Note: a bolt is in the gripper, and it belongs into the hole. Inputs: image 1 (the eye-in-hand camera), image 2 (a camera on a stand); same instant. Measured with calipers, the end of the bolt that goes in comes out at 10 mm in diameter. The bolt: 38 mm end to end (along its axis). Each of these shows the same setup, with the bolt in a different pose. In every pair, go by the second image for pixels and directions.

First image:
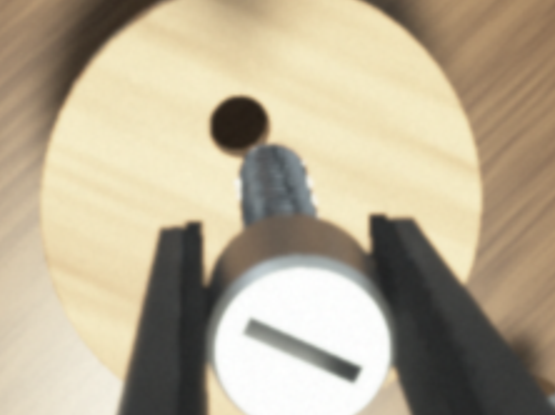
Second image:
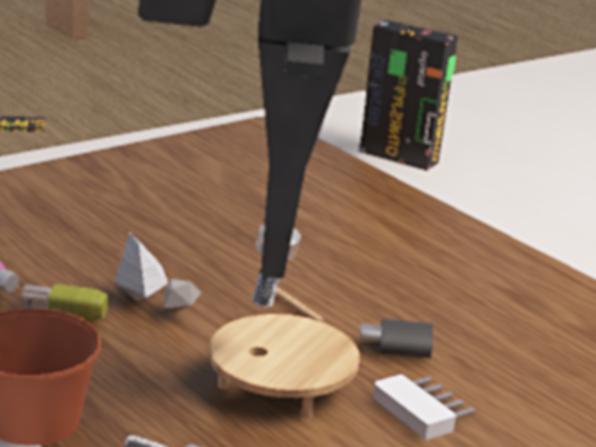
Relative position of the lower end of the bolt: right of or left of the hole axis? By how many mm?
0.0 mm

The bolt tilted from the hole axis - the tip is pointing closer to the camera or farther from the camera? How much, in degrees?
Farther, 4 degrees

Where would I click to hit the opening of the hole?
(258, 351)

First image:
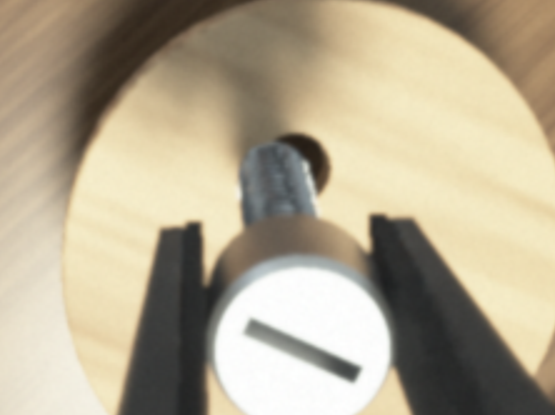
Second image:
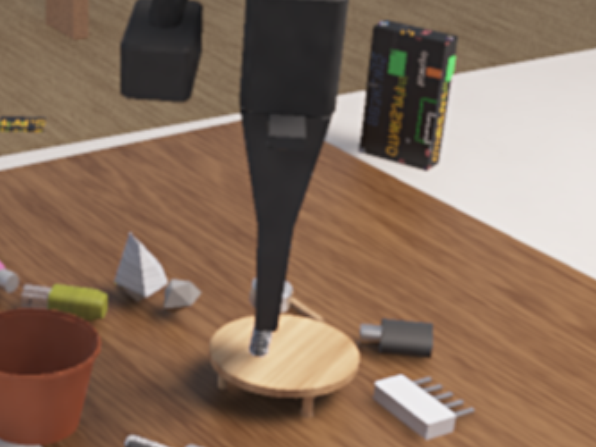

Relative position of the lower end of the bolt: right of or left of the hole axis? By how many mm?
Left, 0.1 mm

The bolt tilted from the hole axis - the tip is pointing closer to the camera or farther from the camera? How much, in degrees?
Farther, 6 degrees

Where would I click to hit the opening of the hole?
(258, 351)

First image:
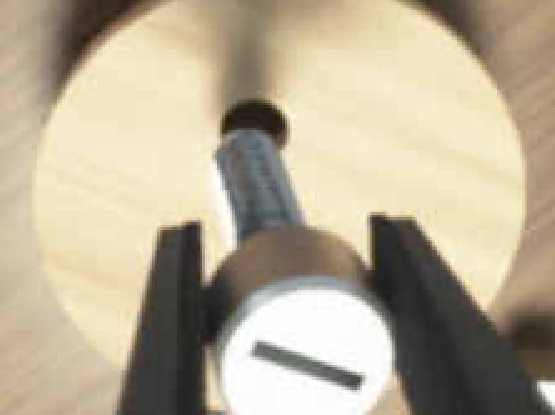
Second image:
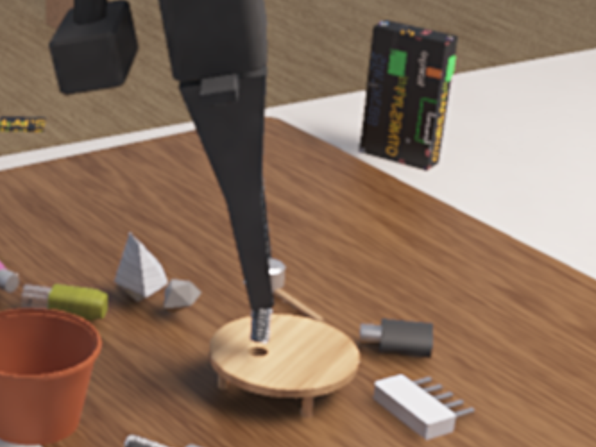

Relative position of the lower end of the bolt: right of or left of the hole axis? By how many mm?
Right, 0.1 mm

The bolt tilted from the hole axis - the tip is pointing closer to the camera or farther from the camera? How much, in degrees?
Closer, 6 degrees

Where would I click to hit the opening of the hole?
(258, 351)

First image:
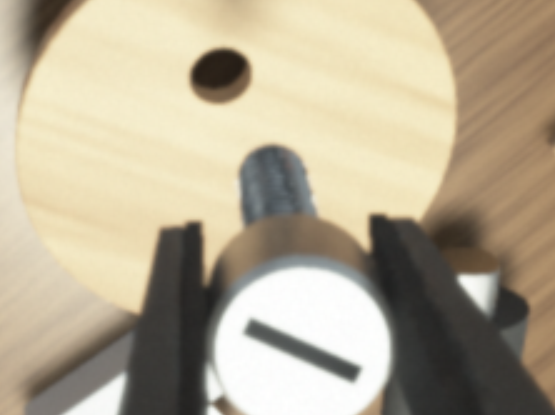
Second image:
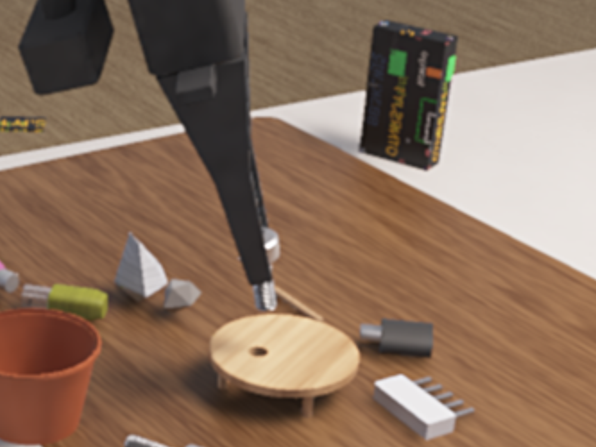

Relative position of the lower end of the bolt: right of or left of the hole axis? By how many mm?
Right, 2.0 mm

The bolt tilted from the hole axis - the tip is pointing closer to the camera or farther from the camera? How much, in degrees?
Farther, 8 degrees

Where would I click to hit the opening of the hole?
(258, 351)

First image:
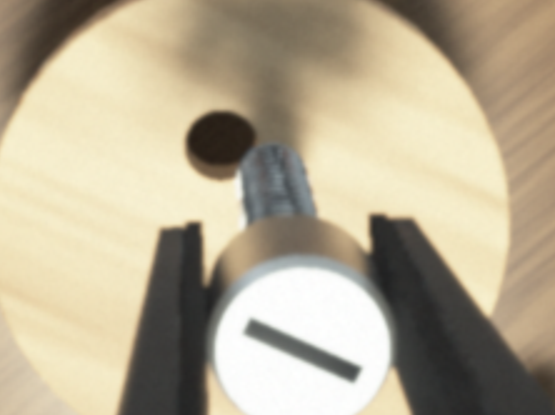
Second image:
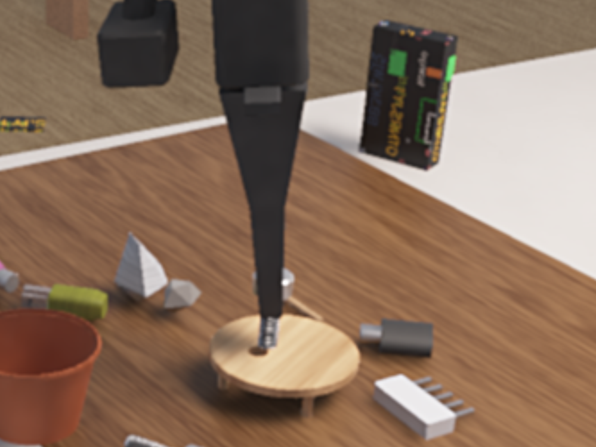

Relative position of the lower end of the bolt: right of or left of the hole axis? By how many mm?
Right, 4.2 mm

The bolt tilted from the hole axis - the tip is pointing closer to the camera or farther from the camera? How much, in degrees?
0 degrees

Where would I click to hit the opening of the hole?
(258, 351)

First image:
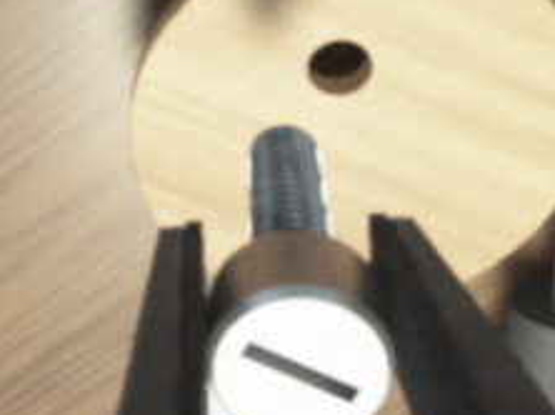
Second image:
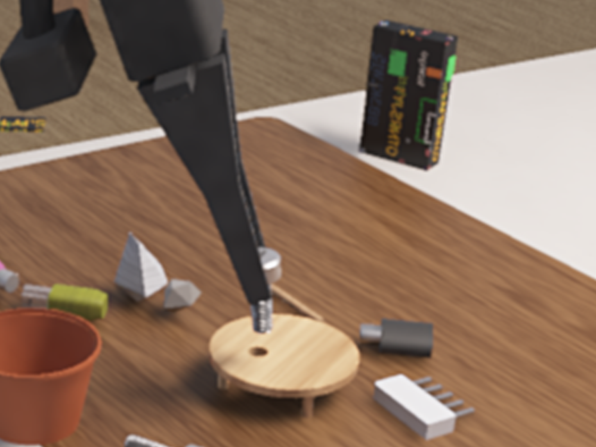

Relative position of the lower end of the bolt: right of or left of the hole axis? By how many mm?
Right, 1.1 mm

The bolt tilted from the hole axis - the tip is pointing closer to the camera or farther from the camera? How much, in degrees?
Farther, 3 degrees

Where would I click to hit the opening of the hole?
(258, 351)
